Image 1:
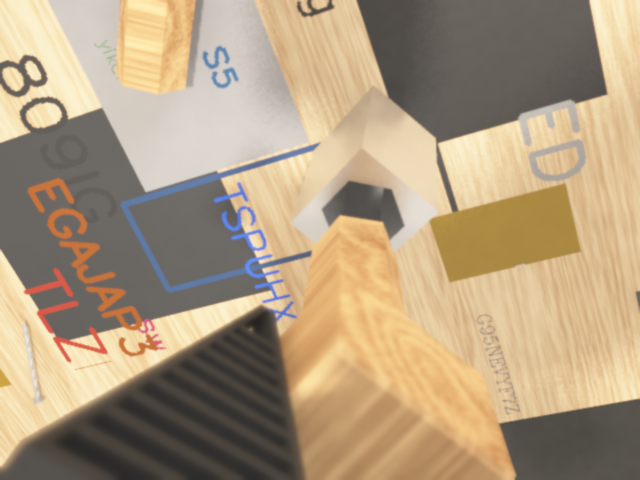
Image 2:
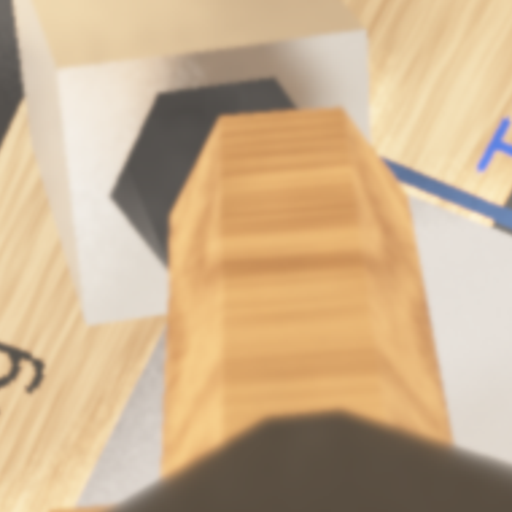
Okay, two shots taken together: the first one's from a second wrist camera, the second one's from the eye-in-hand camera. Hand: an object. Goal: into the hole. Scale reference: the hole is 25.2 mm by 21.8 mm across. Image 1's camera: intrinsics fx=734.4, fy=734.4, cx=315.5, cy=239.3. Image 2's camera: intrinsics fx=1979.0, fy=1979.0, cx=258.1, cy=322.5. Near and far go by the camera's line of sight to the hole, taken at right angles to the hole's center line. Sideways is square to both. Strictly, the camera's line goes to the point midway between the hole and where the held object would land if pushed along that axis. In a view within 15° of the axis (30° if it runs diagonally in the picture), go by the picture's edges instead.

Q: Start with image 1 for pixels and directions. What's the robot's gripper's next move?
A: Swing the object's tail end 3° left and 11° away from the camera, pivoting on its tip. Shift the object 0.7 mm right and 4.7 mm towards the camera. Then push it straight in.
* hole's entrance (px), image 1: [363, 217]
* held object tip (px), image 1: [355, 253]
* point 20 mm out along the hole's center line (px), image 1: [358, 251]
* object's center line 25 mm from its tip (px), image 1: [354, 287]
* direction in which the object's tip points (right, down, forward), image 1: [0.05, -0.32, 0.95]
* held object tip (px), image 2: [289, 205]
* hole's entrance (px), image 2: [223, 180]
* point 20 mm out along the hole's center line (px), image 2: [262, 254]
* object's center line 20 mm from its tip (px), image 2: [296, 303]
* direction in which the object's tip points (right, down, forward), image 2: [-0.02, -0.51, 0.86]
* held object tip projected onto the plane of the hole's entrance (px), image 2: [261, 158]
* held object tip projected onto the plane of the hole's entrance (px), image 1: [358, 230]
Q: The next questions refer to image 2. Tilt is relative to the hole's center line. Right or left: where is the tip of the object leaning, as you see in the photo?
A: right
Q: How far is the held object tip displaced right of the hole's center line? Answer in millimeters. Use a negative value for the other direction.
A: +4.7
